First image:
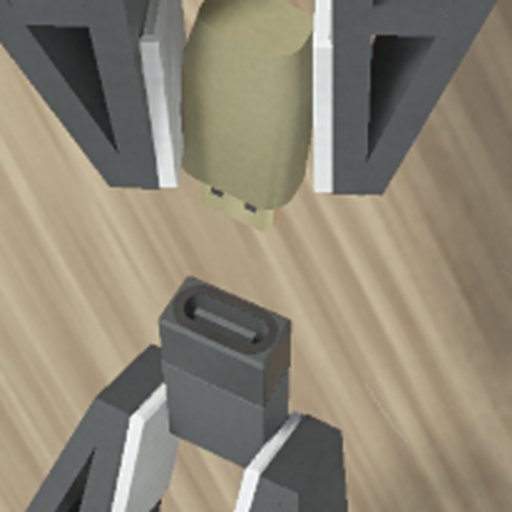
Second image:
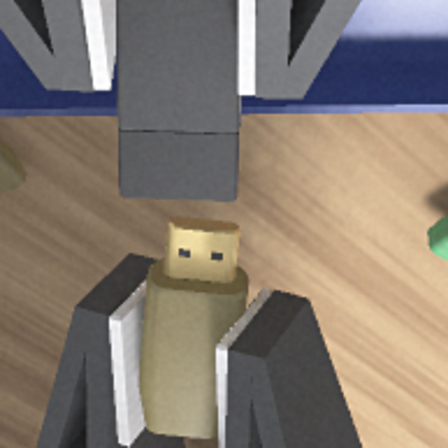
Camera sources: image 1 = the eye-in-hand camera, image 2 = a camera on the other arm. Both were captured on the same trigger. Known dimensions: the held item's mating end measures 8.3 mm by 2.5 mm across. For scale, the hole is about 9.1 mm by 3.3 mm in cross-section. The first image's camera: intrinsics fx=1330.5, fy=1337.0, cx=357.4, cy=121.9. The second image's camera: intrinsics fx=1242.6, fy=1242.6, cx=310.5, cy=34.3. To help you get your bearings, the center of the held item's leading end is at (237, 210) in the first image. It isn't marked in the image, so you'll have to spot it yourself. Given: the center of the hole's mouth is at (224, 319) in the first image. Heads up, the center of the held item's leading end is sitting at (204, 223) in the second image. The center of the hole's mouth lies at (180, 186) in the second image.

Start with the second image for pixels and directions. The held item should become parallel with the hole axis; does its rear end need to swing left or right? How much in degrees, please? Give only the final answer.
right, 4.4°
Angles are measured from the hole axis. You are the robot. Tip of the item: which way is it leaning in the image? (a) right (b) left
a
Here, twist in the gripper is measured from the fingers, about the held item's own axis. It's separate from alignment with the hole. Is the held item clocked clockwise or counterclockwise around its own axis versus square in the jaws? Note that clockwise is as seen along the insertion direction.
clockwise
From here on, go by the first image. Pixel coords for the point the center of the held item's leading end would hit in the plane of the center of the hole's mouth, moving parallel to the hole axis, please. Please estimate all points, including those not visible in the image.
(238, 260)
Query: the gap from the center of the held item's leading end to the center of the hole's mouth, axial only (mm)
8.7 mm
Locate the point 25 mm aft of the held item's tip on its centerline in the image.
(253, 42)
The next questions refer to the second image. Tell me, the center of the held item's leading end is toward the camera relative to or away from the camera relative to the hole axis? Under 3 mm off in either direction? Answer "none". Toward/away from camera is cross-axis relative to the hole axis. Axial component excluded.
away
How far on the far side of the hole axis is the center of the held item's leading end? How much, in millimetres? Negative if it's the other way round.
+6.7
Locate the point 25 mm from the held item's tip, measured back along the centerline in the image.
(185, 401)
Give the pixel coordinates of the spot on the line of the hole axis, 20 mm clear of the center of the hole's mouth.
(179, 342)
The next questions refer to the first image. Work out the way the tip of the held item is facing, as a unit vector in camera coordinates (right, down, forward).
[-0.12, 0.62, 0.78]
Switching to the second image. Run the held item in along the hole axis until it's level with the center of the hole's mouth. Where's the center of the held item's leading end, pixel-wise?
(205, 156)
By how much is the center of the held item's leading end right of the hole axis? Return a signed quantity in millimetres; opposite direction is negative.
+2.6
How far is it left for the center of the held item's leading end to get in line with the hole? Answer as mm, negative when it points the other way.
+2.6
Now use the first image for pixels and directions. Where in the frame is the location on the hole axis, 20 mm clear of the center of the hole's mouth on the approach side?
(220, 198)
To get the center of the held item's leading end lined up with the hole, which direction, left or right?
left
